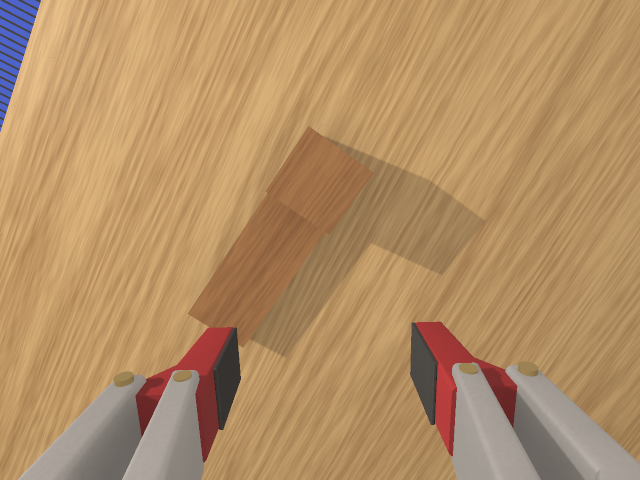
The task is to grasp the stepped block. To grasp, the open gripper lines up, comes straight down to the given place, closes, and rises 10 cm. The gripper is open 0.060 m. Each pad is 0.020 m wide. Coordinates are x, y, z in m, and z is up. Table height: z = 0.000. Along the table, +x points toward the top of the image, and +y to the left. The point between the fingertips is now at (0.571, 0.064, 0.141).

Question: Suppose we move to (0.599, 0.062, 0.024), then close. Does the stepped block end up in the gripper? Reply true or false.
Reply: false

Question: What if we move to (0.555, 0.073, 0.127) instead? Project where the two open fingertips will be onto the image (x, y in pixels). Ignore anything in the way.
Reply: (225, 371) and (377, 367)

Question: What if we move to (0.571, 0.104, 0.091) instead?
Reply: (178, 299) and (303, 296)
